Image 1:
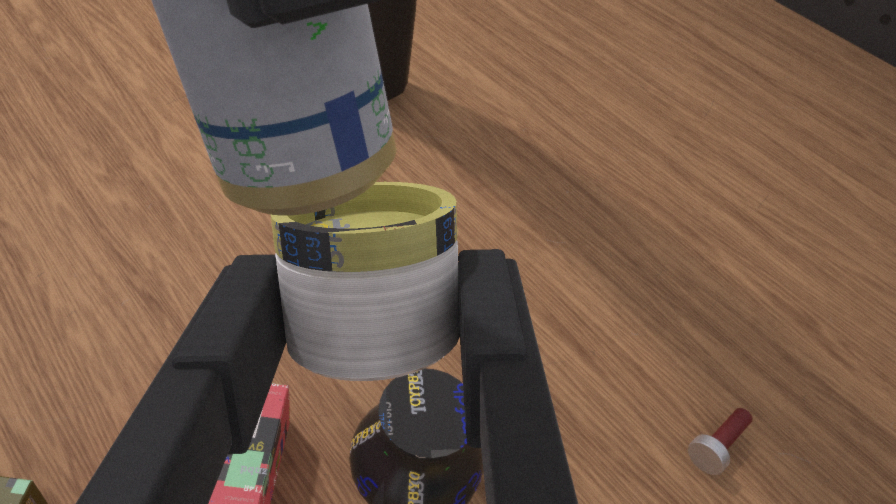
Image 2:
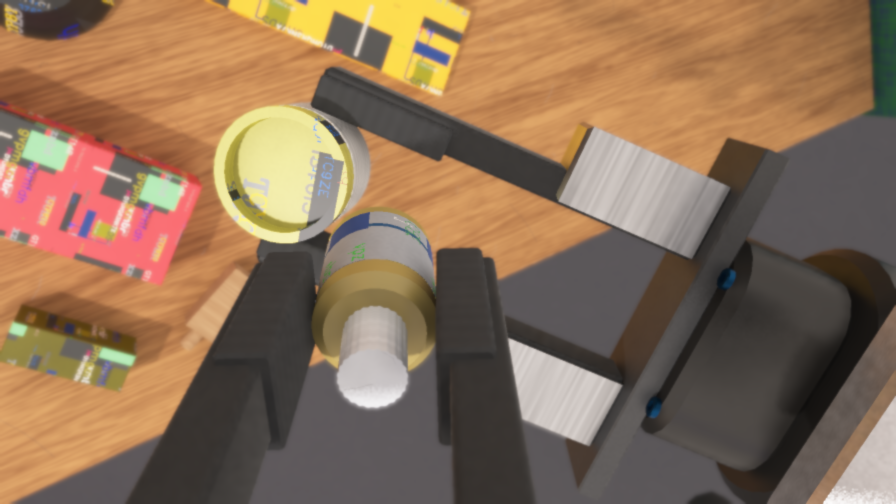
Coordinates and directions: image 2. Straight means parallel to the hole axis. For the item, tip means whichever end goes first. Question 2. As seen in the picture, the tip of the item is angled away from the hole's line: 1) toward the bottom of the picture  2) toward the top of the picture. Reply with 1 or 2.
2
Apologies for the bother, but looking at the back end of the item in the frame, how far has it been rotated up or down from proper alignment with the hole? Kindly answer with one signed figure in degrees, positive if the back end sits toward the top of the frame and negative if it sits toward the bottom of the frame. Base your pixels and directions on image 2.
-11°
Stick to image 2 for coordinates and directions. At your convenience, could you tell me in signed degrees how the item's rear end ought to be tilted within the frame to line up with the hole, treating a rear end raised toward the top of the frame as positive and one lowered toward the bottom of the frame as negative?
+11°
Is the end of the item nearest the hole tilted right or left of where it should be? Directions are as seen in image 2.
left
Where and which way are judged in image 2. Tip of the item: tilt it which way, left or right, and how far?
10° to the right
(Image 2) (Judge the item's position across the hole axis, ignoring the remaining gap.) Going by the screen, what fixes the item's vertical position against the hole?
Bring it higher
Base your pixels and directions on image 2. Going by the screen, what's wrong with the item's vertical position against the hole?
It's low
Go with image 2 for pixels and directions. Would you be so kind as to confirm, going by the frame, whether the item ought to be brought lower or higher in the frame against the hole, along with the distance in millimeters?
Higher, 13 mm
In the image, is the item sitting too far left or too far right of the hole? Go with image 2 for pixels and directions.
Right
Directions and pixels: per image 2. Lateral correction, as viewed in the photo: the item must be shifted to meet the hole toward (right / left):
Left
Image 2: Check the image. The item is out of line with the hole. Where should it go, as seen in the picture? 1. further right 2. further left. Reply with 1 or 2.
2
